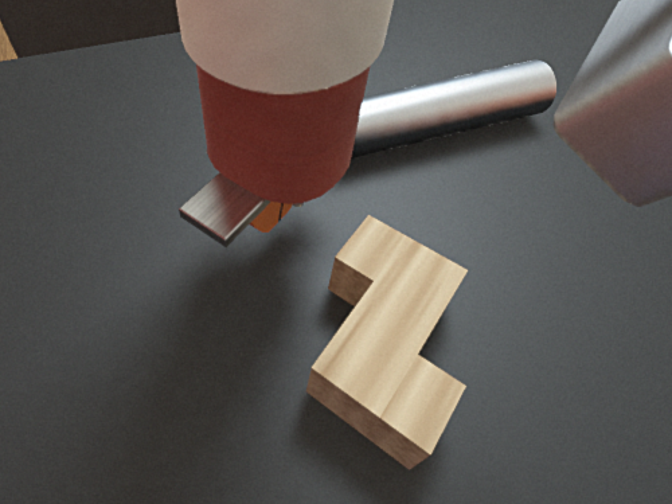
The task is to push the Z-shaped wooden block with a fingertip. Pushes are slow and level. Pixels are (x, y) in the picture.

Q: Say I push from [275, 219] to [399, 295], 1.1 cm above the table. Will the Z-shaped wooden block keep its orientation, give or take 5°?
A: No.
